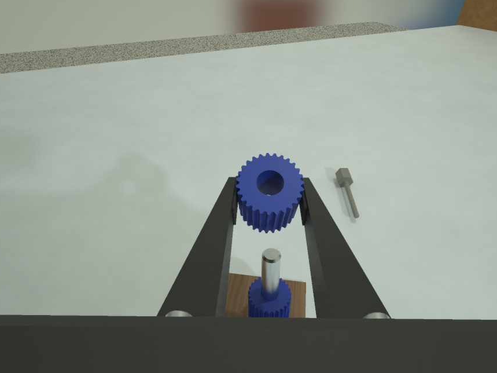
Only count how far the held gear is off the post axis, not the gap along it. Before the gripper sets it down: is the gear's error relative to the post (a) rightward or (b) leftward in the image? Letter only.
b
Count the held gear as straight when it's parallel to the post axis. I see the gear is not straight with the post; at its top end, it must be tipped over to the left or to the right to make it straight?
It must be tipped to the left.
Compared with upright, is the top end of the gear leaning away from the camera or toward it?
toward
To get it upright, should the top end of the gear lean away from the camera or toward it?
away
